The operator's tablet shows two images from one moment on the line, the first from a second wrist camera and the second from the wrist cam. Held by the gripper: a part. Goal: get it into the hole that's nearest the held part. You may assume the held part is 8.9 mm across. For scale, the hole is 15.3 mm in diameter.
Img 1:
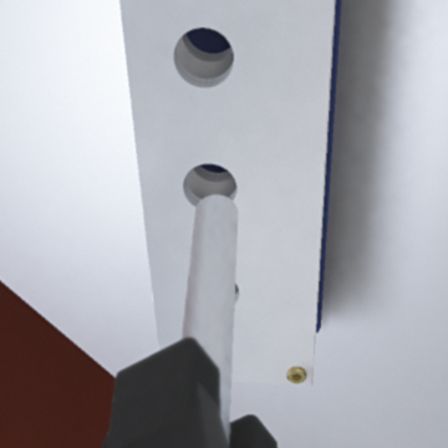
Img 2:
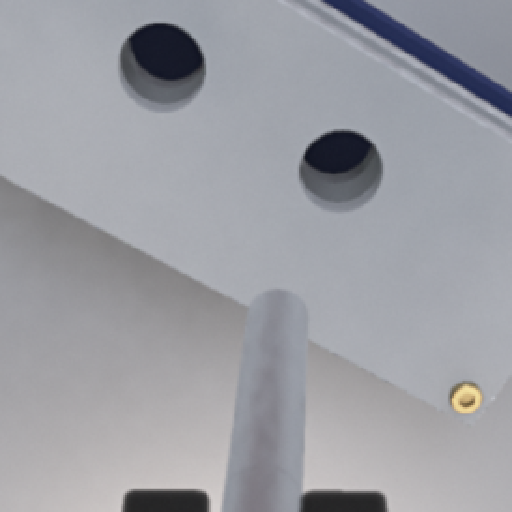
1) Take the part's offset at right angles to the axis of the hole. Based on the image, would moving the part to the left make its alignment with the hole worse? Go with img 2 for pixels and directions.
Yes
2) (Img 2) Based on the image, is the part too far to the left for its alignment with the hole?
Yes
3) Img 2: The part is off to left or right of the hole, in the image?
Left
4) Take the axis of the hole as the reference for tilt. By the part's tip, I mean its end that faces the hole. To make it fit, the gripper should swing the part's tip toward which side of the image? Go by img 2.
Left
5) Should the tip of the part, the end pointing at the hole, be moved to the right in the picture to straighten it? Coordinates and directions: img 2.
No
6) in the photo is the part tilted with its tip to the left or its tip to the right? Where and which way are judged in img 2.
right
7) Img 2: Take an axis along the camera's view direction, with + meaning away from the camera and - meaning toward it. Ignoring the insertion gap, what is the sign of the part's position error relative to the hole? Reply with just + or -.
+
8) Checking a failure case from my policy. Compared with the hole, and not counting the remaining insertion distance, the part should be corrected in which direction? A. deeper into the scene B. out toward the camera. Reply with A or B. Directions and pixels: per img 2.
B
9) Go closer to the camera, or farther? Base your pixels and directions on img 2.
Closer.
